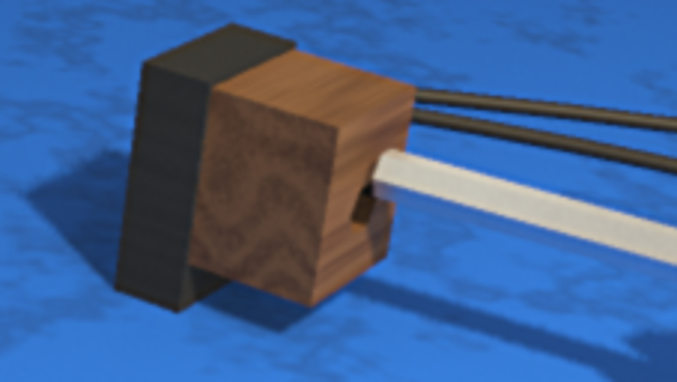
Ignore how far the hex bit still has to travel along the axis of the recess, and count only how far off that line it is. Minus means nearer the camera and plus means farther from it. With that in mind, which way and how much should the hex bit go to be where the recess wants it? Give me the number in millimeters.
+2 mm
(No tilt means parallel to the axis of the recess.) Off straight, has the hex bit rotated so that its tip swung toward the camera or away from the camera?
Toward the camera
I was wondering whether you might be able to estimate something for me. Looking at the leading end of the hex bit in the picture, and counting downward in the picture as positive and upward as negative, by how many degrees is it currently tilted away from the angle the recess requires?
+2.0°
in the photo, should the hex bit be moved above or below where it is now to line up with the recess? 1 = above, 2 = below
2
